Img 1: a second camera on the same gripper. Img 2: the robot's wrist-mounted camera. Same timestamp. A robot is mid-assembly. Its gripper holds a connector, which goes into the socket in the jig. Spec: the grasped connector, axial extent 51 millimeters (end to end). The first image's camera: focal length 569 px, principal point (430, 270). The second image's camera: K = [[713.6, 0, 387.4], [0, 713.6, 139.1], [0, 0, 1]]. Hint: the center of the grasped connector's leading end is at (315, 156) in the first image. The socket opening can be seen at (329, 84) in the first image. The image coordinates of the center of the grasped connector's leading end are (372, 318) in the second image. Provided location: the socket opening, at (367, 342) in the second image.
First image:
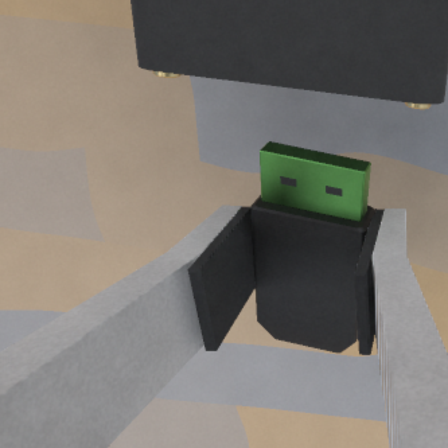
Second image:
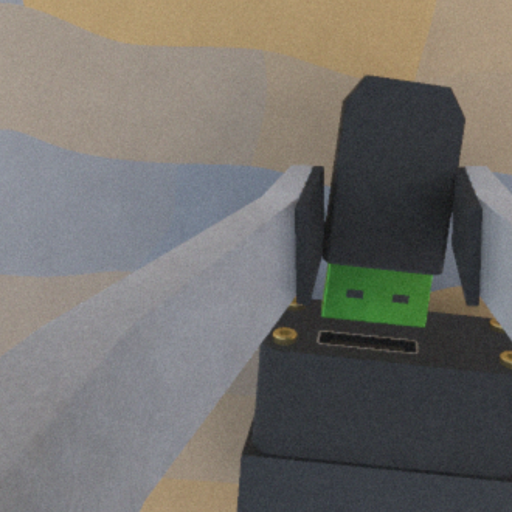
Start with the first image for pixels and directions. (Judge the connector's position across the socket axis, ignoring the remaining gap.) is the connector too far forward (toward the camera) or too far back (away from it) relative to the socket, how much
too far forward, 12.4 mm

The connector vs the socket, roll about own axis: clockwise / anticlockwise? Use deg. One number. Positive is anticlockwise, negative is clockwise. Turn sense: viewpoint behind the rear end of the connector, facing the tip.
+7

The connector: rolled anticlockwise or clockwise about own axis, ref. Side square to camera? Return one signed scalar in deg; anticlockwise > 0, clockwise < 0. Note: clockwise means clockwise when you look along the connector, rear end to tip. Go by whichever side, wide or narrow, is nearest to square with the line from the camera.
+18

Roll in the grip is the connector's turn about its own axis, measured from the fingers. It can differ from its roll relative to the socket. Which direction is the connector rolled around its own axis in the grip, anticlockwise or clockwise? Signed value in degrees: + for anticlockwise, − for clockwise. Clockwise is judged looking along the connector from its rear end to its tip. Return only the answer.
+8

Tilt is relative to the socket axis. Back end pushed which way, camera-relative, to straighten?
Toward the camera.

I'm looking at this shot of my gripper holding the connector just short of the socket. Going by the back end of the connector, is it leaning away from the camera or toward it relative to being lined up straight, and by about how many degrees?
Away from the camera, 9°
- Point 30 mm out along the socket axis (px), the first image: (325, 214)
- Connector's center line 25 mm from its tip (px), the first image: (313, 255)
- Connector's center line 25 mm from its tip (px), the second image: (389, 203)
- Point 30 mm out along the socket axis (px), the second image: (382, 220)
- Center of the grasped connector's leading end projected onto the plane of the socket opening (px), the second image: (366, 370)
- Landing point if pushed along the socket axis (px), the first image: (317, 96)
